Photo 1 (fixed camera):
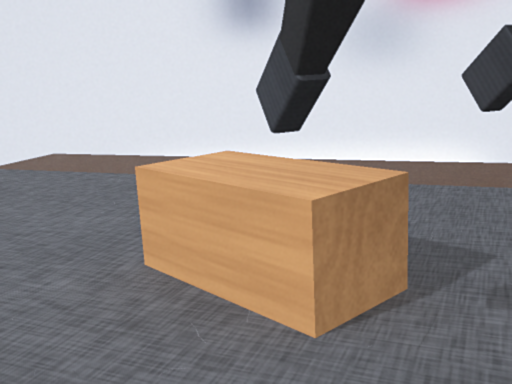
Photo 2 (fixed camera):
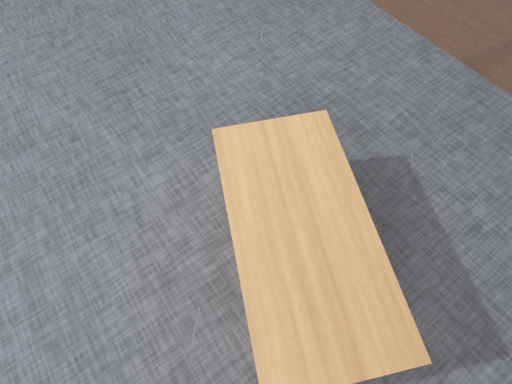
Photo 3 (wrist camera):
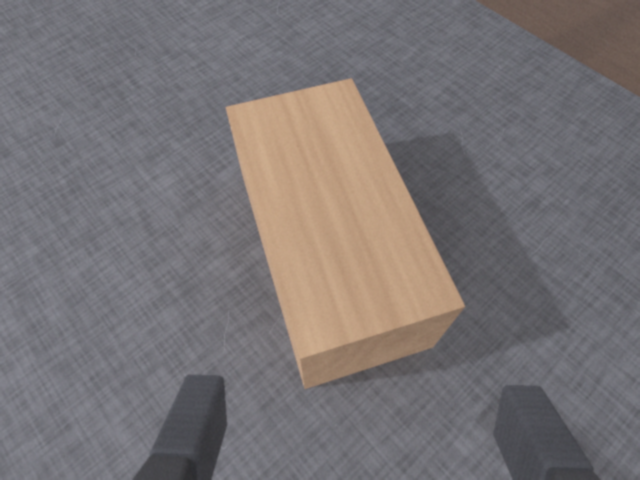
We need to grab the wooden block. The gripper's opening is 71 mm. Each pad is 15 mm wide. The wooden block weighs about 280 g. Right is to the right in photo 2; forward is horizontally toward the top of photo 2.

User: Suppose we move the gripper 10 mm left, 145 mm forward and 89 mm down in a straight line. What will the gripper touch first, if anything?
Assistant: The wooden block
